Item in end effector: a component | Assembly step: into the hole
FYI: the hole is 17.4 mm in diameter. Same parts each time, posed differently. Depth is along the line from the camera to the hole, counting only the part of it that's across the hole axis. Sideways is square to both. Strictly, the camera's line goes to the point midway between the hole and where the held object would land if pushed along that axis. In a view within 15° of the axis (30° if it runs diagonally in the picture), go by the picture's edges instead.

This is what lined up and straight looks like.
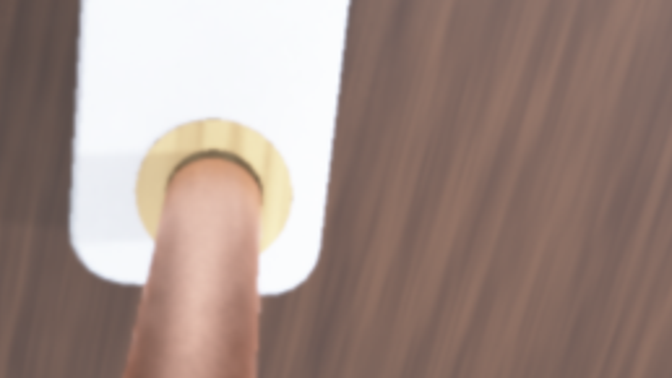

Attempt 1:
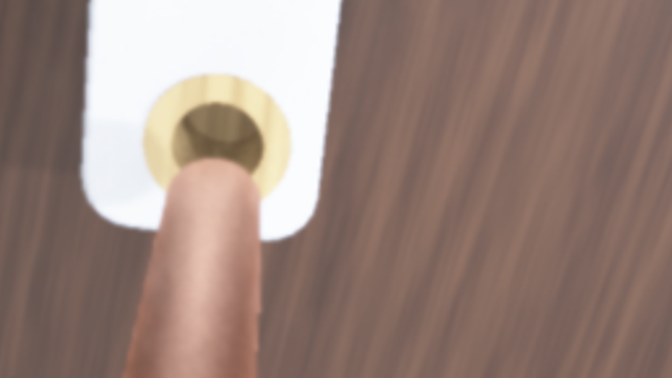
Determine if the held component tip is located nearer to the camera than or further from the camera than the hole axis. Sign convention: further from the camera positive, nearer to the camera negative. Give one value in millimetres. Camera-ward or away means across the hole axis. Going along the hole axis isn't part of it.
2.7
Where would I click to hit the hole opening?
[217, 146]

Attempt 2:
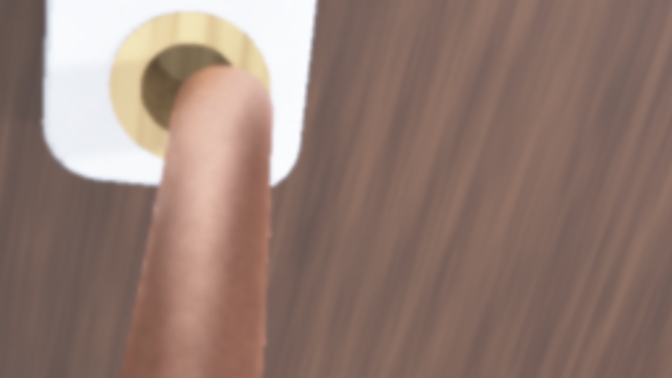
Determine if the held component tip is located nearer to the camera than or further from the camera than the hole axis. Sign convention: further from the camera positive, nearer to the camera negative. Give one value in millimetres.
0.3
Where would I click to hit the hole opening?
[190, 90]

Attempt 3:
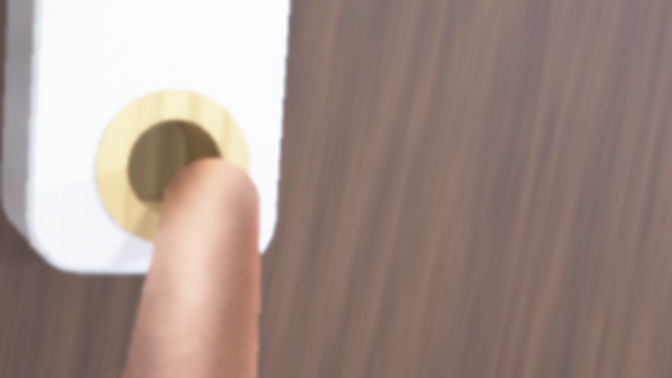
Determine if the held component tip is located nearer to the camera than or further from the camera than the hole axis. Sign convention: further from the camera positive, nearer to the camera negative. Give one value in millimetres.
7.2
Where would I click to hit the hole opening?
[175, 167]

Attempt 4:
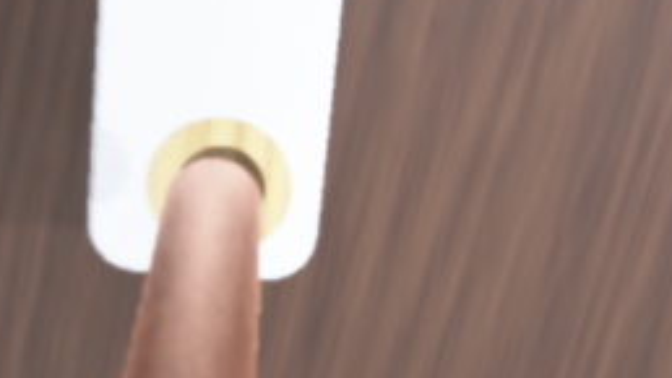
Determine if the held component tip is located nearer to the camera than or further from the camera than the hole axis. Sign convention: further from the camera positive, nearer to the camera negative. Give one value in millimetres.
-5.8
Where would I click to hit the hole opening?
[220, 188]

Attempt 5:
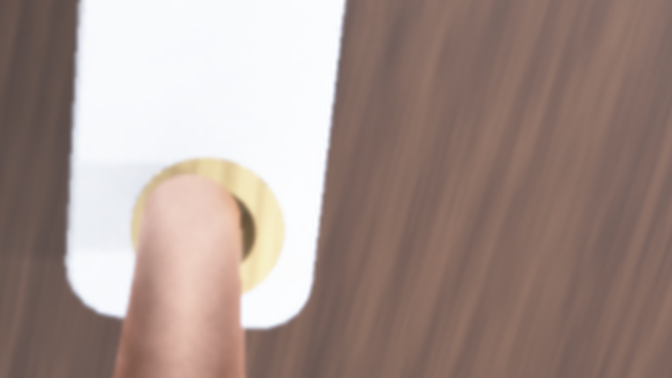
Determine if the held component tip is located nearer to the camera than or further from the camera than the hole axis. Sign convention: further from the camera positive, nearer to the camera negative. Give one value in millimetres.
-4.4
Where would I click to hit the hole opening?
[208, 232]

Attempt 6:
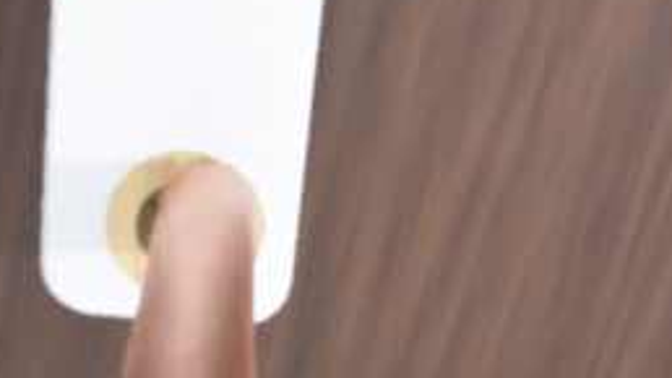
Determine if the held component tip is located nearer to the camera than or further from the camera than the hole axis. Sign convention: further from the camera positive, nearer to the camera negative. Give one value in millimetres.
-4.8
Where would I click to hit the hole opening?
[185, 228]

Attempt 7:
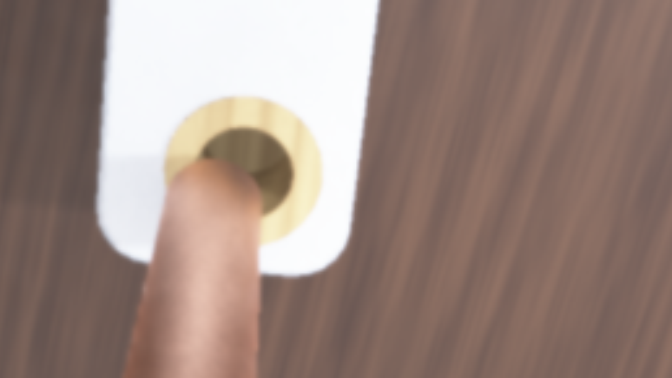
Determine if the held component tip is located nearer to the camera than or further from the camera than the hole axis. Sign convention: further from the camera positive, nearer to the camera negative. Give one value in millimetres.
5.4
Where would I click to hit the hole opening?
[244, 174]
